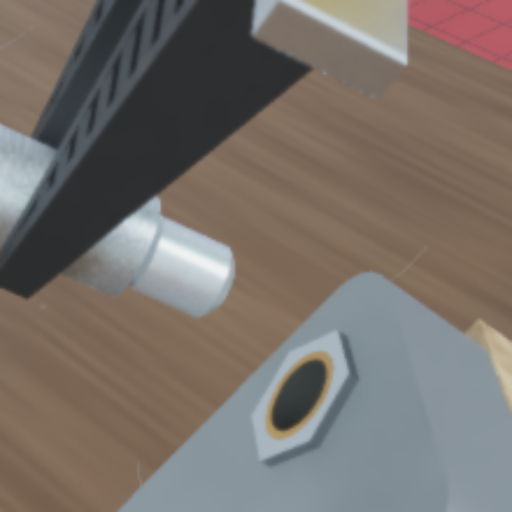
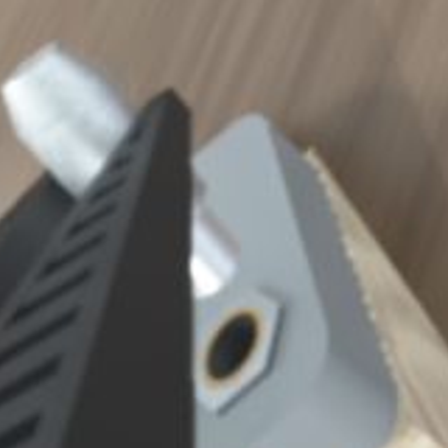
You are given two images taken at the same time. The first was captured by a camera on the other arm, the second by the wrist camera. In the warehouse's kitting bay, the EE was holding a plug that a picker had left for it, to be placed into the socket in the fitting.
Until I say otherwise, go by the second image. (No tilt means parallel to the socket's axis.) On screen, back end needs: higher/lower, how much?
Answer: Lower, 8°
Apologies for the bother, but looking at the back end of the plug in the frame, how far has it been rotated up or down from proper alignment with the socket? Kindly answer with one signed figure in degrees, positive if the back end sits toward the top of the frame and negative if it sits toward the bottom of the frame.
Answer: +8°
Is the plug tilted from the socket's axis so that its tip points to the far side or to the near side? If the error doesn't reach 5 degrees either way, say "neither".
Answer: Near side
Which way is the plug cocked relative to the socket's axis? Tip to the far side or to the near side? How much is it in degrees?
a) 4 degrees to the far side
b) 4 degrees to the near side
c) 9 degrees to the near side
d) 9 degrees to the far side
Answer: c
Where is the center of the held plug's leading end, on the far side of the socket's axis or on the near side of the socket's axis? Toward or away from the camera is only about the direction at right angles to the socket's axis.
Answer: Near side
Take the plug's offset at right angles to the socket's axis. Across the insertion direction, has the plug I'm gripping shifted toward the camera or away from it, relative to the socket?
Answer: It has shifted toward the camera.
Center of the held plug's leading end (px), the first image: [221, 286]
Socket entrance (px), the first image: [299, 394]
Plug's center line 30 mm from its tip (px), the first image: [29, 199]
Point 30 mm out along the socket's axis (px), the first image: [134, 286]
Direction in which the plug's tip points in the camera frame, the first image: [0.85, 0.40, 0.35]
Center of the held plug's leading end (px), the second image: [220, 275]
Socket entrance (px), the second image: [232, 345]
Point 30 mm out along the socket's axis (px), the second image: [115, 257]
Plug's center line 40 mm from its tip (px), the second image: [64, 102]
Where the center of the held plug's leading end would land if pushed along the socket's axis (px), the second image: [278, 321]
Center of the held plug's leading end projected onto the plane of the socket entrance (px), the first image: [304, 341]
